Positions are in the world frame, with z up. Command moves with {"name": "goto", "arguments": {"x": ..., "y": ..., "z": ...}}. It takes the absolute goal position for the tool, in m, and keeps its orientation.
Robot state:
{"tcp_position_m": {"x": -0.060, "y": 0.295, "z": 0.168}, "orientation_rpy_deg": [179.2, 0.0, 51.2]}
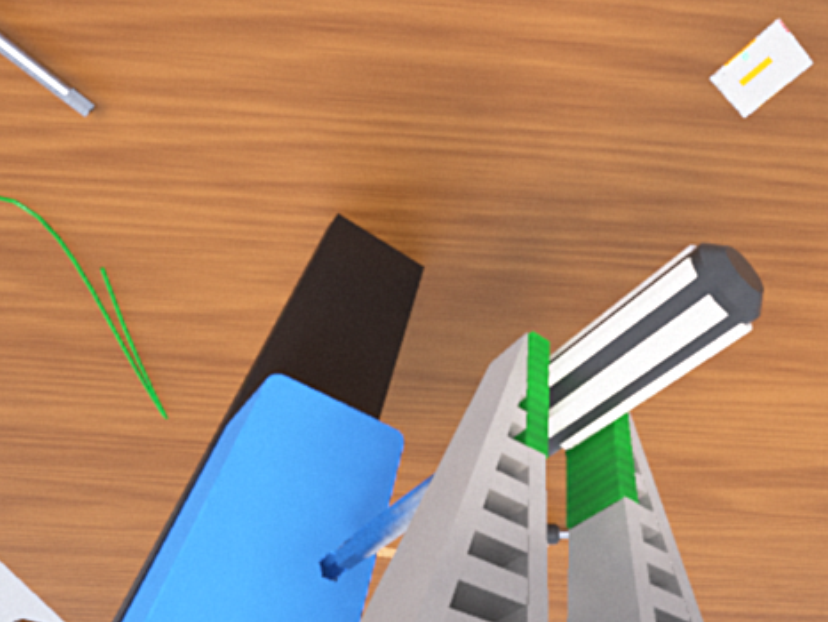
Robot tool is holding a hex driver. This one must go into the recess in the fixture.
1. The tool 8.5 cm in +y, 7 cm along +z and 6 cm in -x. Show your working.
Now at {"x": -0.060, "y": 0.295, "z": 0.168}
Move by {"x": -0.060, "y": 0.085, "z": 0.070}
x: -0.060 - 0.060 = -0.120
y: 0.295 + 0.085 = 0.380
z: 0.168 + 0.070 = 0.238
Answer: {"name": "goto", "arguments": {"x": -0.120, "y": 0.380, "z": 0.238}}
